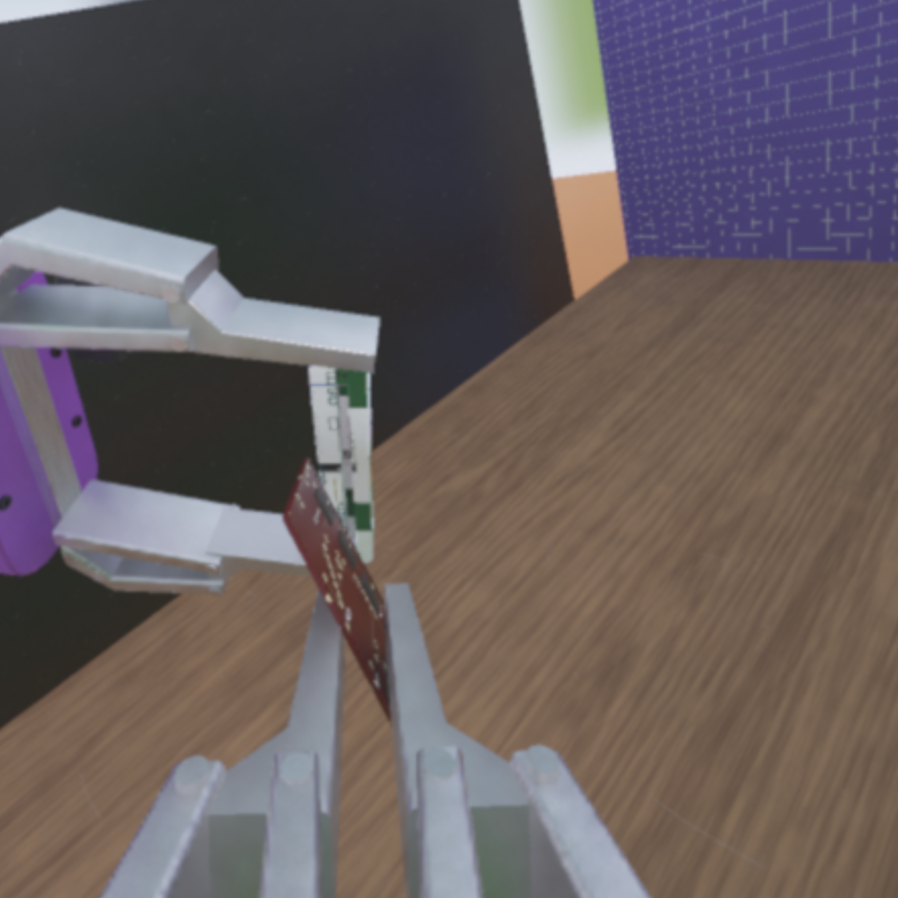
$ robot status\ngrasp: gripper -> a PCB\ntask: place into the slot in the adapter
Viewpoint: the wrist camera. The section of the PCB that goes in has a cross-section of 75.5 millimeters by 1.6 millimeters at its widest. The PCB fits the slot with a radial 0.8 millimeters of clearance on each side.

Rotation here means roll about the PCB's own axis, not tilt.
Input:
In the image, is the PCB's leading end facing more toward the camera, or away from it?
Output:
Away

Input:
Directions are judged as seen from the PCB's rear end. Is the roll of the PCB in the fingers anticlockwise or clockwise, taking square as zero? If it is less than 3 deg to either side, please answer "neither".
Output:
Anticlockwise
